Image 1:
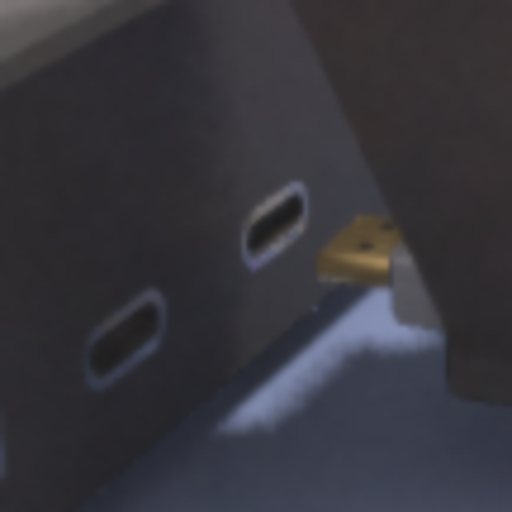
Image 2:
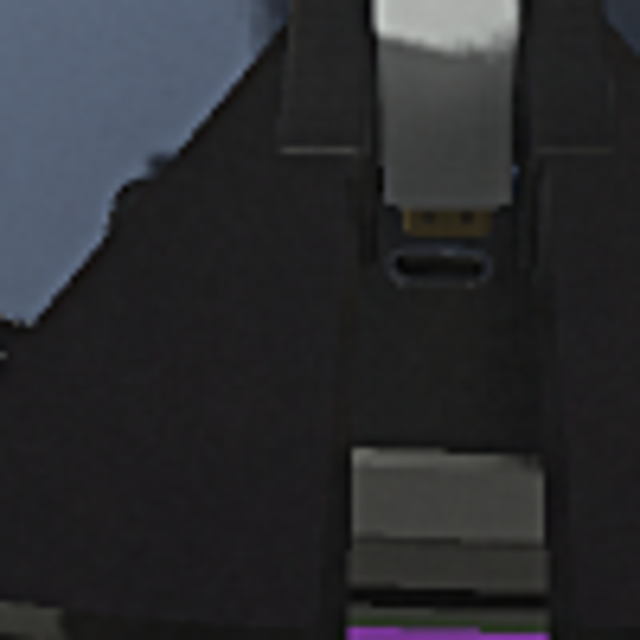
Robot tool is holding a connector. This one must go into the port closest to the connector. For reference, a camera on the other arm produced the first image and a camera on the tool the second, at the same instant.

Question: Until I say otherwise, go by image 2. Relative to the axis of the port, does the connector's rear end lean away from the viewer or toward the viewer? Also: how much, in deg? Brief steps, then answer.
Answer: If it were straight, the connector would be seen about 36° from end-on
It's seen about 36° from end-on
Its rear end leans 36 - 36 = 0°
Answer: 0 degrees
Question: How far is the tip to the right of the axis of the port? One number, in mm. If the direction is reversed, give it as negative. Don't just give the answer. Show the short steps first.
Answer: Tip at (448, 226), port at (439, 266)
Gap along the axis ≈ 6.1 mm
Pushed straight in, it lands at (448, 262)
Its miss has a component of 8.7 px to the right
Scale that way ≈ 10.29 px/mm
Offset = 8.7 / 10.29 = 0.8 mm
Answer: 0.8
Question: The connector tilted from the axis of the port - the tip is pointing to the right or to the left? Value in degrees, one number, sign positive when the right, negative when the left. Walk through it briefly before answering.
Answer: Tip at (448, 226)
30 mm back along its center line: (448, 12)
If it were straight, that would be at (448, 12)
The difference has a component of 0.0 px to the left
At about 12.37 px/mm, that's 0.0 / 12.37 = 0.0 mm
Its rear end leans asin(0.0 / 30) = 0° that way
Answer: 0
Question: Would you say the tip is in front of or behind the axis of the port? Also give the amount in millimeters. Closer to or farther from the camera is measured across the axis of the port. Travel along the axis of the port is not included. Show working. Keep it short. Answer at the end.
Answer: Image 2: tip at (448, 226), port at (439, 266)
Image 1: tip at (339, 246), port at (275, 225)
Let g be the gap along the axis, d the offset away from image 2's camera, and s the offset to the right in image 2
s ≈ 0.8 mm
In image 2 it looks 3.8 mm out along the axis: 0.56 g + 0.83 d = 3.8
In image 1 it looks 5.1 mm out along the axis: 0.87 g + 0.24 d - 0.42 s = 5.1
Solving: g = 6.1 mm, d = 0.4 mm
Answer: 0.4 mm behind
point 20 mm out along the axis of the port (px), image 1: (509, 260)
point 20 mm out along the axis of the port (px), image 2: (438, 141)
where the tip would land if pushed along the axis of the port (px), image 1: (270, 235)
